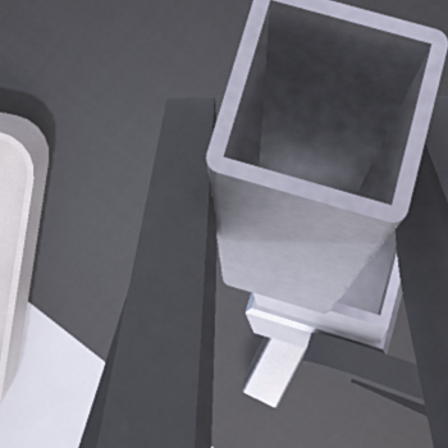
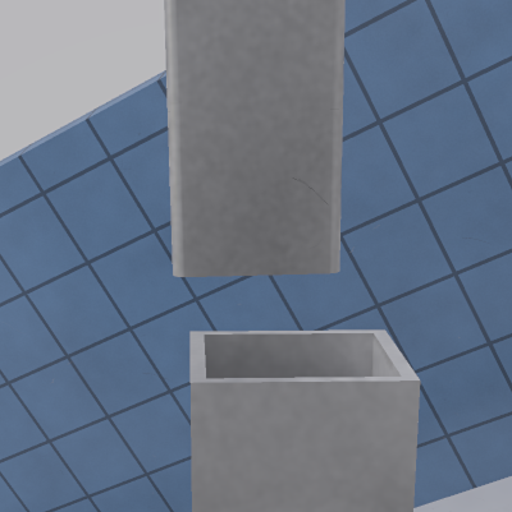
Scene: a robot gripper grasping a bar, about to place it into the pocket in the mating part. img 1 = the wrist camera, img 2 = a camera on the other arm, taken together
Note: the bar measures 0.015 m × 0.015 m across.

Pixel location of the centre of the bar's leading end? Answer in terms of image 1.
(290, 243)
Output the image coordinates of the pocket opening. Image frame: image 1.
(337, 238)
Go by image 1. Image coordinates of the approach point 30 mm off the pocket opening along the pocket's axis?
(342, 194)
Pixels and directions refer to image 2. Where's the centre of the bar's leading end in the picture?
(251, 256)
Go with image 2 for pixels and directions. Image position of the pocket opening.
(296, 354)
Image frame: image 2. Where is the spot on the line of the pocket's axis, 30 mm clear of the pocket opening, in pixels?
(302, 8)
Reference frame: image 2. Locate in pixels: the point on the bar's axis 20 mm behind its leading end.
(250, 33)
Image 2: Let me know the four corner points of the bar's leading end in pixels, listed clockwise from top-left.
(172, 241), (321, 238), (341, 273), (172, 277)
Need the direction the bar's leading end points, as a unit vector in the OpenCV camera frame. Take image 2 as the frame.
[0.01, 0.93, 0.38]
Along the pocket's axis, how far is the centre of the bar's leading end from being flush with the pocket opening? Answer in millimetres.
8 mm
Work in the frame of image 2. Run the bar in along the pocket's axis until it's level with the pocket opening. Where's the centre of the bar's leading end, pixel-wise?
(251, 340)
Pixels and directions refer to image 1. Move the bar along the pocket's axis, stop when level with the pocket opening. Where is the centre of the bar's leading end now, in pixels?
(291, 253)
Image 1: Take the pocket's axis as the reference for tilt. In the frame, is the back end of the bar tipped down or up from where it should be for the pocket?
down
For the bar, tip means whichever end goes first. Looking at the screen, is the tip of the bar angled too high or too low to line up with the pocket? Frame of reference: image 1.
Too high
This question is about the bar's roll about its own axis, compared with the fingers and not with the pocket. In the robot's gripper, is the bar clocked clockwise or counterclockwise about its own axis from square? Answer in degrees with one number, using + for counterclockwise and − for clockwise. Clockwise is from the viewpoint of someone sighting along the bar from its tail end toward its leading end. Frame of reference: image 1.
-16
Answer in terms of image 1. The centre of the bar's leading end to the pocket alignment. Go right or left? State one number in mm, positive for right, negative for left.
7
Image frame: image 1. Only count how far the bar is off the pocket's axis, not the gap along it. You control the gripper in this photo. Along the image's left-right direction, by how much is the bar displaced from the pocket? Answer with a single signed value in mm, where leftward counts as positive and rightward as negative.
+7 mm
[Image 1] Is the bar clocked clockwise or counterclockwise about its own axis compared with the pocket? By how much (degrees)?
Counterclockwise, 1 degree
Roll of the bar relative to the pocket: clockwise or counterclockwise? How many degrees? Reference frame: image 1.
Counterclockwise, 1 degree
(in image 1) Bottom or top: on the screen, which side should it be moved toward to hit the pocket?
top
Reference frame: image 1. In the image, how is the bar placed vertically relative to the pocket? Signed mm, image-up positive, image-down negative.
-2 mm
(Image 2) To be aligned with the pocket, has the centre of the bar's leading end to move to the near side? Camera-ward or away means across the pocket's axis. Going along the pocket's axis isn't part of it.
Yes
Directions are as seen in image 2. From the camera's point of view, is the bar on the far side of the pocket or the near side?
The far side
